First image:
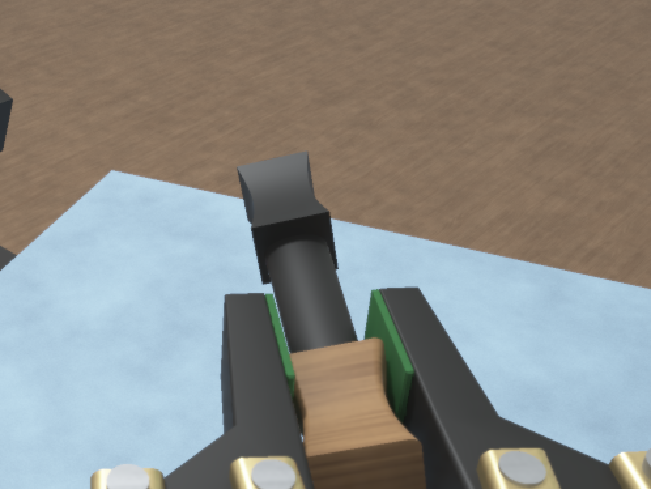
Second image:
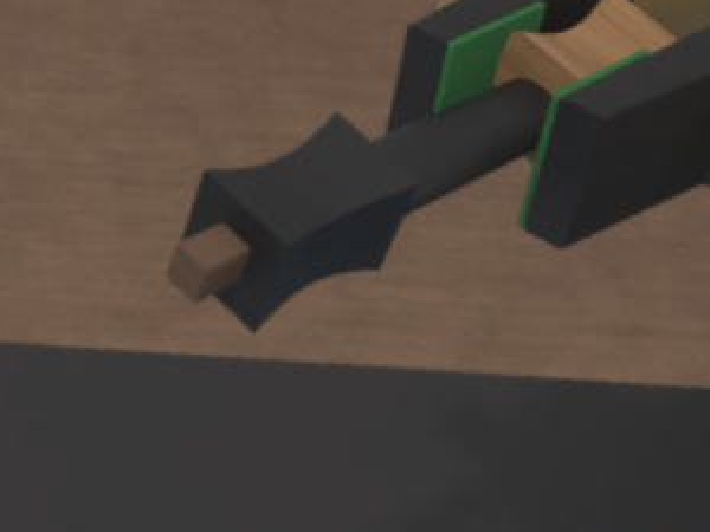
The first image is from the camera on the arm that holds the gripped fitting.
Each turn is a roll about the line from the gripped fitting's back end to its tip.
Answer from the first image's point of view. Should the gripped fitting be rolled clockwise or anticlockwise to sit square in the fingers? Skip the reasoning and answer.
Clockwise

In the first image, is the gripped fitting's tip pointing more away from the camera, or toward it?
Away
